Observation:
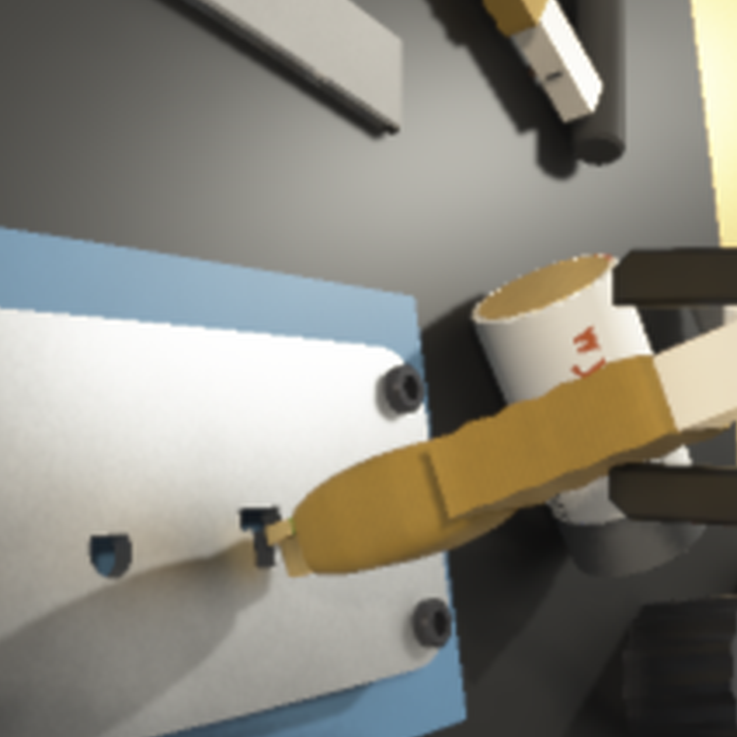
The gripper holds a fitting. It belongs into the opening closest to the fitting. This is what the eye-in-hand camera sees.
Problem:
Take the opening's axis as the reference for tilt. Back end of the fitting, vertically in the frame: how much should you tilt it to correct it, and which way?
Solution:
11°, down
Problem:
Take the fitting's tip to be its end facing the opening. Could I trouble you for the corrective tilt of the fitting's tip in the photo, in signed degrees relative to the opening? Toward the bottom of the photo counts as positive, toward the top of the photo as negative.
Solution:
-11°
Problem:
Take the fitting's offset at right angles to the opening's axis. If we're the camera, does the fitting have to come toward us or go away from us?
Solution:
toward us
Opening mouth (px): (262,537)
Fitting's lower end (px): (287,552)
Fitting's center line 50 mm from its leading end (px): (683,395)
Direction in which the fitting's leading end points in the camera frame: [-0.77, 0.35, 0.53]
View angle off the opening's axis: 47°
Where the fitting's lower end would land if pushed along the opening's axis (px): (277,553)
